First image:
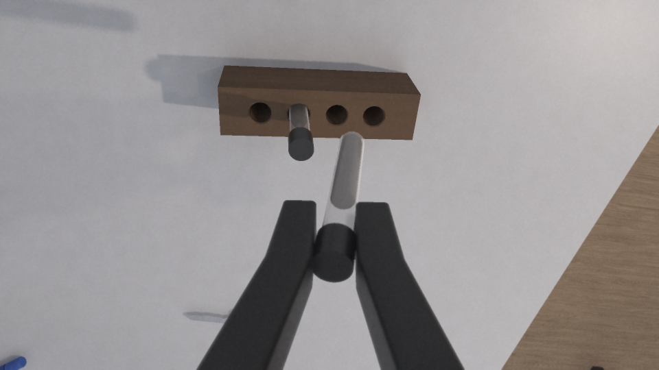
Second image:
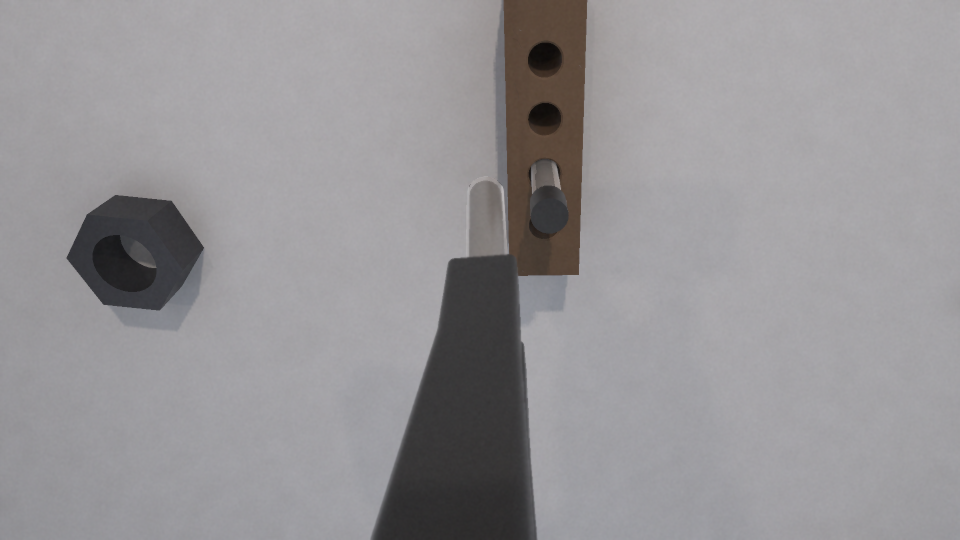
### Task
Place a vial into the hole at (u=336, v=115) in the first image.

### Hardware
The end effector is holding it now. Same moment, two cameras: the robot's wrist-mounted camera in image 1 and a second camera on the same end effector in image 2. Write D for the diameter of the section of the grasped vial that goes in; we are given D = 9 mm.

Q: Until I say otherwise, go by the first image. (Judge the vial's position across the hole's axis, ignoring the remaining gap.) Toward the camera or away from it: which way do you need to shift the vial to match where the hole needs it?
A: Away
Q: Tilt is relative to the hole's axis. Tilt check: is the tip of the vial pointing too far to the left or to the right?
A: right
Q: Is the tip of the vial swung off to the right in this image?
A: Yes.
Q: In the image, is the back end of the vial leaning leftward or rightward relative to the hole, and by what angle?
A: Leftward, 12°
